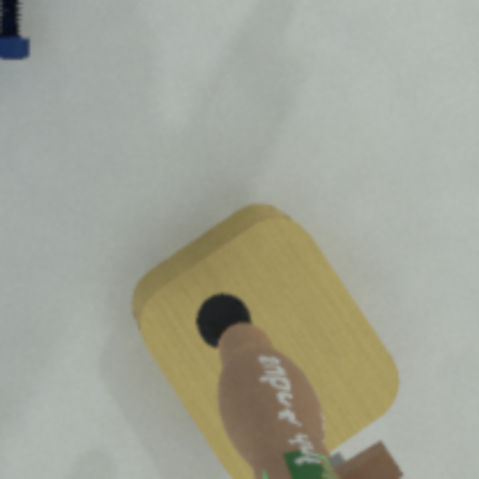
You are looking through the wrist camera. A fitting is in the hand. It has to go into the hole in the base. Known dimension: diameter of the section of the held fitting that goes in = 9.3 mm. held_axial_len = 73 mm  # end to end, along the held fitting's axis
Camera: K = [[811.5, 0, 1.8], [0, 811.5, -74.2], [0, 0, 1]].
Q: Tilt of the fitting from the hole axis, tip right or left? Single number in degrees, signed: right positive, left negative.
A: 7
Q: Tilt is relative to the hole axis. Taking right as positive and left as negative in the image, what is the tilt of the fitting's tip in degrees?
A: 7°
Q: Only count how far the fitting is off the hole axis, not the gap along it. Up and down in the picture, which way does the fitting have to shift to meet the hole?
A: Down
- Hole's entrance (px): (223, 321)
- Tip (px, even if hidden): (244, 347)
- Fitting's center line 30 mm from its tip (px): (283, 444)
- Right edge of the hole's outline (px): (250, 321)
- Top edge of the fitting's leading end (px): (243, 324)
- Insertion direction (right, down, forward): [0.00, 0.08, 1.00]
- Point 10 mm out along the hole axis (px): (238, 343)
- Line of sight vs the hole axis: 25°
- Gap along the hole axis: 23.1 mm
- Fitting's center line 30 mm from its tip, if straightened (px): (308, 443)
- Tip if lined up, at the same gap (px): (259, 375)
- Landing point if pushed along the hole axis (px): (210, 297)
